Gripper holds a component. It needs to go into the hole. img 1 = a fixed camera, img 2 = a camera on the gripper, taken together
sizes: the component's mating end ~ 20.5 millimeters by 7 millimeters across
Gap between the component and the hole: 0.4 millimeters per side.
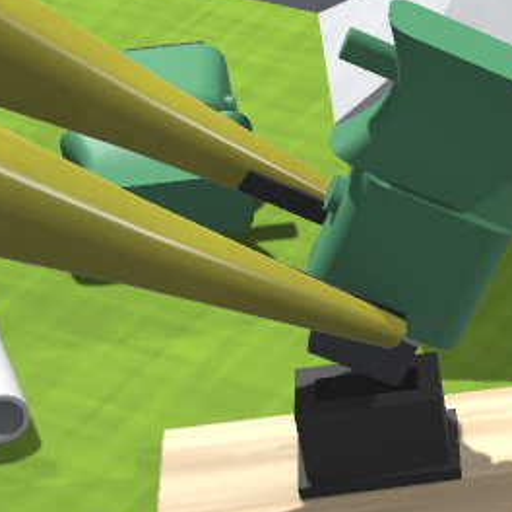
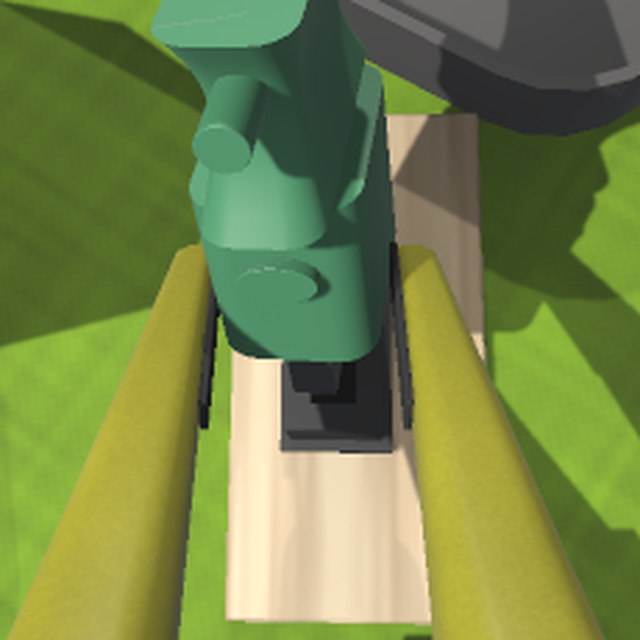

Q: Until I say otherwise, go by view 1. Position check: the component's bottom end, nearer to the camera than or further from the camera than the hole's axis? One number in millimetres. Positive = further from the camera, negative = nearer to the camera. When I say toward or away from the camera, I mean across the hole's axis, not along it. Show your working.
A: Leading end at (353, 361), hole at (366, 383)
Gap along the axis ≈ 5.4 mm
Pushed straight in, it lands at (356, 381)
Its miss has a component of 3.7 px further from the camera
Scale that way ≈ 2.89 px/mm
Offset = 3.7 / 2.89 = 1.3 mm
So: 1.3
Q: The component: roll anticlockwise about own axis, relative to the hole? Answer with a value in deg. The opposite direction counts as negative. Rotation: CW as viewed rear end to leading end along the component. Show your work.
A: Across its leading end, its midline runs from (308, 344) to (397, 378)
Matched to the hole, that would run from (308, 346) to (397, 375)
So it's rolled about 6° clockwise
So: -6
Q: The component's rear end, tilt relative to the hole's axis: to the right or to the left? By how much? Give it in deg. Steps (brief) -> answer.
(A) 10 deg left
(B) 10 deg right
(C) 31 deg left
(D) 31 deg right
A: Leading end at (353, 361)
50 mm back along its center line: (449, 163)
If it were straight, that would be at (316, 158)
The difference has a component of 131.1 px to the right
At about 5.12 px/mm, that's 131.1 / 5.12 = 25.6 mm
Its rear end leans asin(25.6 / 50) = 31° that way, so its leading end points to the left
So: D
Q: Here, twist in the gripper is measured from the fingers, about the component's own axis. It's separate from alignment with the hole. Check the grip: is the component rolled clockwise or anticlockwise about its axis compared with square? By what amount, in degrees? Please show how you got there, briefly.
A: Across its leading end, its midline runs from (308, 344) to (397, 378)
Square in the fingers, that would run from (308, 348) to (396, 374)
So it's rolled about 9° clockwise
So: clockwise, 9 deg
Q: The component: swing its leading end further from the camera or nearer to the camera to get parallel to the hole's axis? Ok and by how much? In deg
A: further, 2 deg
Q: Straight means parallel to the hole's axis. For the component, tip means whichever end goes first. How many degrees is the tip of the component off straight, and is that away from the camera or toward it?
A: 2°, toward the camera
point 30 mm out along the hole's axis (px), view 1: (345, 266)
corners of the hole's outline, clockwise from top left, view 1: (315, 378), (417, 366), (418, 388), (315, 401)
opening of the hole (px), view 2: (333, 341)
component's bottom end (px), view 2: (325, 347)
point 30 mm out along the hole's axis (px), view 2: (325, 302)
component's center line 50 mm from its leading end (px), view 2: (285, 104)
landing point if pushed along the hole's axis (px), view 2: (326, 353)
